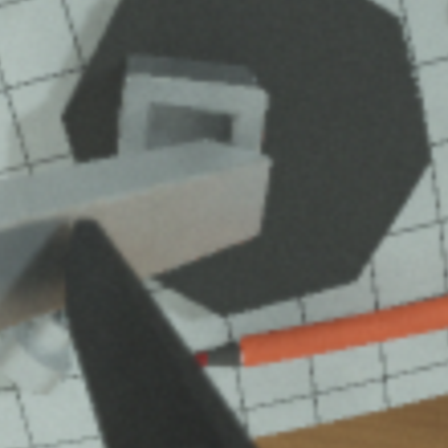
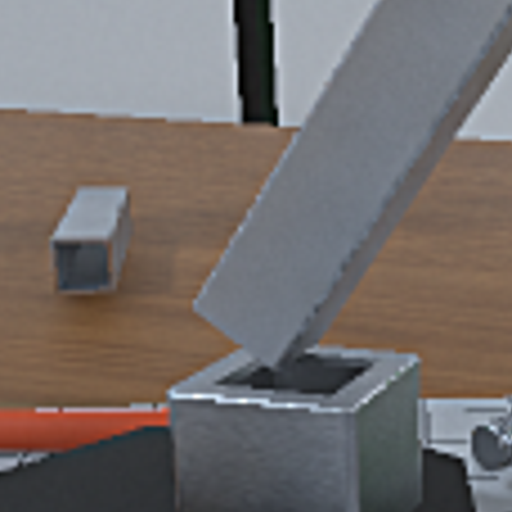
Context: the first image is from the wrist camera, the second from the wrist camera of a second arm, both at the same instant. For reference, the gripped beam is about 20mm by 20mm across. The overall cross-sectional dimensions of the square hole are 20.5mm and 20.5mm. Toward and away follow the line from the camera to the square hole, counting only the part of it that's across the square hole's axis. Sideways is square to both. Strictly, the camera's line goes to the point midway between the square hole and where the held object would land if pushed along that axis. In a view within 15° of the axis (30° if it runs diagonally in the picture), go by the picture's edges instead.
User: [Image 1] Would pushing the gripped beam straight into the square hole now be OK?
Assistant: No. Swing the gripped beam's rear end 31 degrees right and 17 degrees farther from the camera, pivoting on its tip. Shift the gripped beam 8 mm left and 9 mm closer to the camera. Then slide it straight in.

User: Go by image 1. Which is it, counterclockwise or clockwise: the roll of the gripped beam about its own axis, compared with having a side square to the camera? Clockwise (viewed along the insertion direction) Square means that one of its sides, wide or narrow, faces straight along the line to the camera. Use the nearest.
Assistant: clockwise
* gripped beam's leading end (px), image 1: (229, 187)
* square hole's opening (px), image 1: (189, 152)
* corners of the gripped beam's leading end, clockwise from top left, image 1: (201, 137), (271, 156), (258, 237), (190, 215)
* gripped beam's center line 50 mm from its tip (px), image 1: (111, 220)
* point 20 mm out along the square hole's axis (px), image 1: (193, 176)
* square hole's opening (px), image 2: (299, 372)
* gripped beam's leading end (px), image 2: (258, 324)
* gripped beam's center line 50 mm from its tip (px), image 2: (390, 116)
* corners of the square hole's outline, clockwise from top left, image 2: (222, 383), (273, 352), (371, 361), (328, 393)
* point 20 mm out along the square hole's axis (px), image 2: (293, 267)
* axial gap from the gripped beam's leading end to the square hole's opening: 7 mm
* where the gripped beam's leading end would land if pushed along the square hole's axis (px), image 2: (260, 359)
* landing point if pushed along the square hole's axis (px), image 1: (227, 178)

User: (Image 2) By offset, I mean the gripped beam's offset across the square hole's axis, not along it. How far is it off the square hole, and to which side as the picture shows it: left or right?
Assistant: 7 mm to the left

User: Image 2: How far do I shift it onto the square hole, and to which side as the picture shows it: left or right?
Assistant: 7 mm to the right
